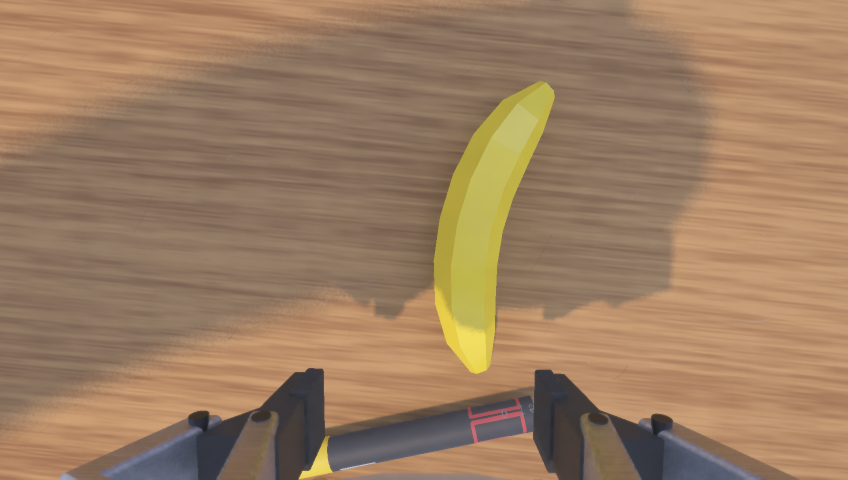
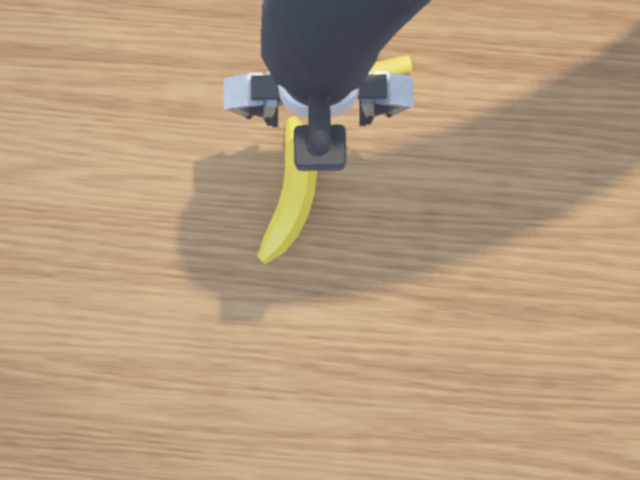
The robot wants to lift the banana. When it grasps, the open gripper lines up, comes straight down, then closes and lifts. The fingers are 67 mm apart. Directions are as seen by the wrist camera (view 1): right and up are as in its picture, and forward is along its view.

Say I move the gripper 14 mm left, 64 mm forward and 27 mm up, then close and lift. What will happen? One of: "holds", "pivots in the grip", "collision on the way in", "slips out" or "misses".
collision on the way in
